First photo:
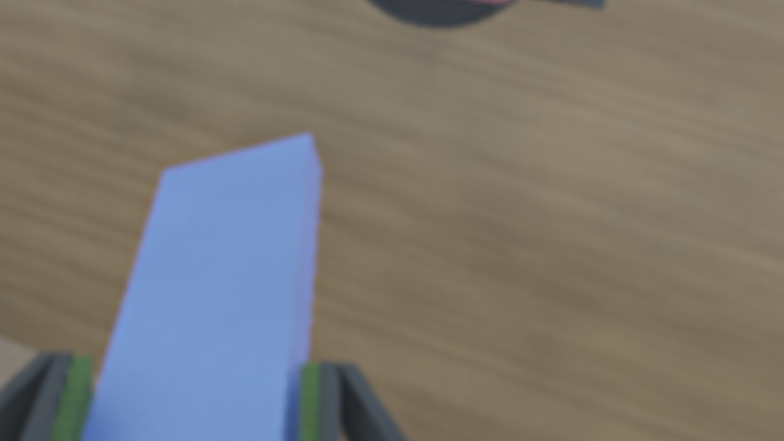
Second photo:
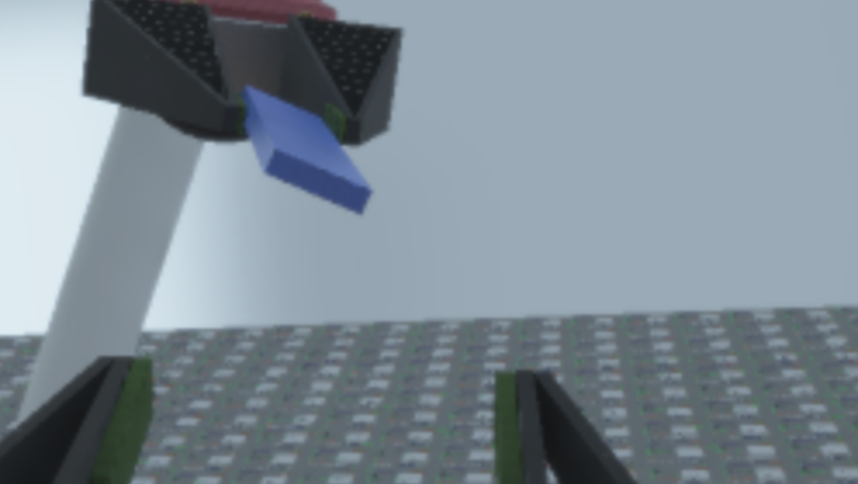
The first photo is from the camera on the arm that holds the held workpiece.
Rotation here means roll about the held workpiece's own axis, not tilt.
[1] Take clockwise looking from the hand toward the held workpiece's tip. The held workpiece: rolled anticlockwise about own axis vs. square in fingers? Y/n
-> Yes
